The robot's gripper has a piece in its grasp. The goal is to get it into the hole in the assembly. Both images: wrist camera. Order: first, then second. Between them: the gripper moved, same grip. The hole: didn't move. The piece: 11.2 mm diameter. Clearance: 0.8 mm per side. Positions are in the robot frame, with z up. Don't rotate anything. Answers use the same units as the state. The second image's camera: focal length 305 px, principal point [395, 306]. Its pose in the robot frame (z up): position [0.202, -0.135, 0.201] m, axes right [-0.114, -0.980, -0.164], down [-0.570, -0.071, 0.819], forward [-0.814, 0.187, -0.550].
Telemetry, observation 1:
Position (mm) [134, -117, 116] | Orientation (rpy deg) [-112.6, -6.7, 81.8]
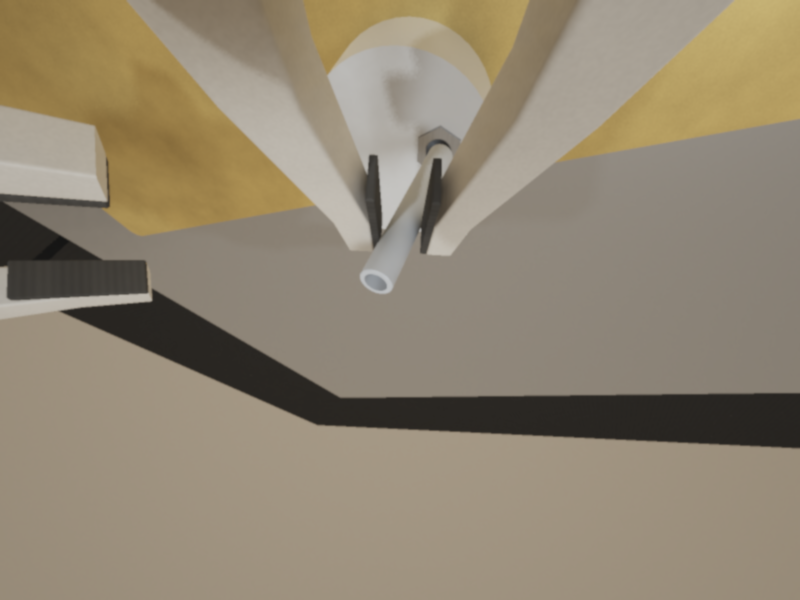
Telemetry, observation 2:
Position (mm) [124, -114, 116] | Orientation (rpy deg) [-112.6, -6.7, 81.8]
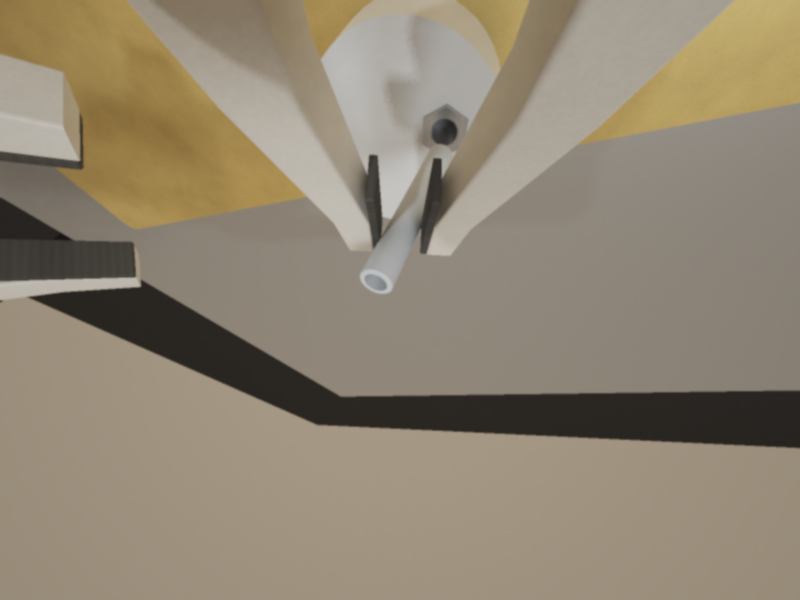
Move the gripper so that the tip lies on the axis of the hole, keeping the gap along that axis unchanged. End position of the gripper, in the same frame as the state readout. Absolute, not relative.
[123, -114, 116]
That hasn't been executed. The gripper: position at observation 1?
[134, -117, 116]
